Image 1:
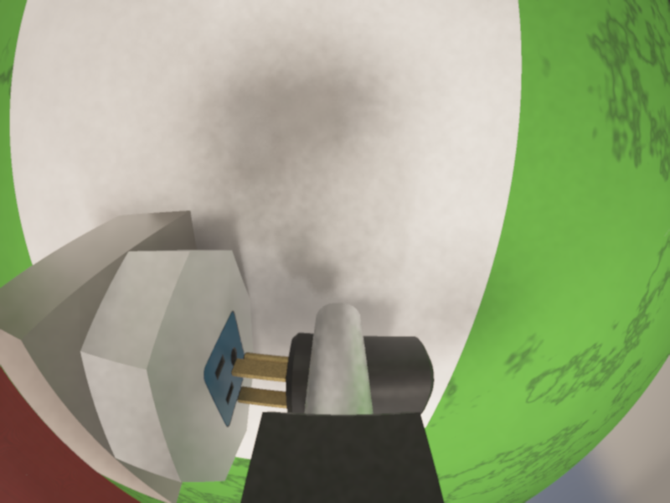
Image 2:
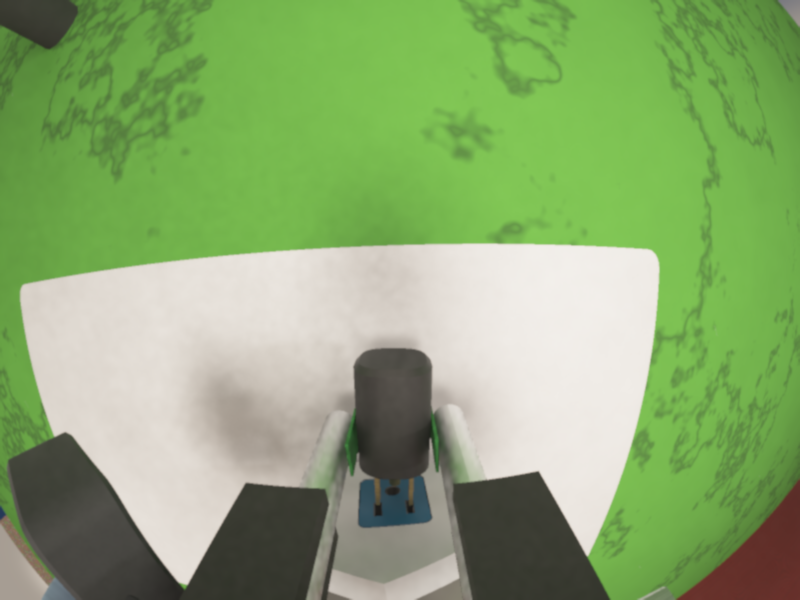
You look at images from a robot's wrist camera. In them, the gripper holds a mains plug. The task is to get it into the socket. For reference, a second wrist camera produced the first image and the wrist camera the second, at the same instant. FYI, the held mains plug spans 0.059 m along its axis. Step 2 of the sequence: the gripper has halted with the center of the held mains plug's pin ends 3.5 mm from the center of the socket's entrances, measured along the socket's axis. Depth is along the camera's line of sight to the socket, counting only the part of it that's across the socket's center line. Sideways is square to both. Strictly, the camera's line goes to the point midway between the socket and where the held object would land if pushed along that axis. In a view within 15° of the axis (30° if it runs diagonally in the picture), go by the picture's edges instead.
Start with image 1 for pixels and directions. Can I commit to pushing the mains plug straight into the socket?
Not yet. Tilt the mains plug's tail end 3° toward the top of the picture and 3° toward the viewer, pivoting on its tip. Twist it 4° anticlockwise, as seen from its tail end. Move the mains plug 1 mm toward the viewer. Then guide it straight in.
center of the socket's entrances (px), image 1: (229, 369)
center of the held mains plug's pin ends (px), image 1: (240, 370)
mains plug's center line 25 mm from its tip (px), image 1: (316, 377)
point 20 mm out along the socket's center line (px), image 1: (289, 373)
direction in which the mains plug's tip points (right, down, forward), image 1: [-1.00, -0.07, -0.05]
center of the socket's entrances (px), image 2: (393, 499)
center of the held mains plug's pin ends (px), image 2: (394, 492)
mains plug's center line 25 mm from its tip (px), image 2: (393, 443)
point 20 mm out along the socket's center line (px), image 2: (389, 462)
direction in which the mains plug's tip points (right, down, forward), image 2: [0.00, 0.99, 0.16]
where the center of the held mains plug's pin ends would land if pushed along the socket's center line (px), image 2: (395, 498)
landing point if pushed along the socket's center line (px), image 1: (230, 369)
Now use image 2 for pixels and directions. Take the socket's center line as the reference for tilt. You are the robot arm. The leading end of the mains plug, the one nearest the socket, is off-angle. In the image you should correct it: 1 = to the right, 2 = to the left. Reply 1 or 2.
1
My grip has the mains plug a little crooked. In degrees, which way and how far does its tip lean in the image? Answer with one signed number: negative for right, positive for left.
4°
